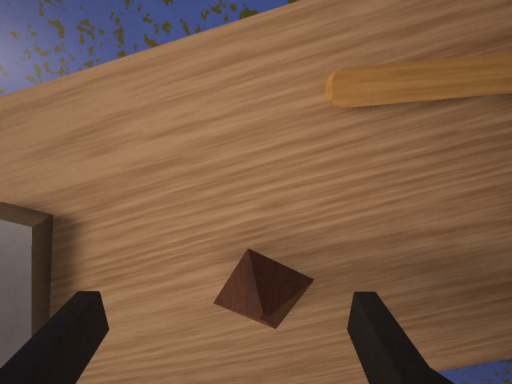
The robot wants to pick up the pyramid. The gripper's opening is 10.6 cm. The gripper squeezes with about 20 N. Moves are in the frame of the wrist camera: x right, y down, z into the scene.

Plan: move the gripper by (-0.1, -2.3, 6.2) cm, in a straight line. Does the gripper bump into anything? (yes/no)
yes
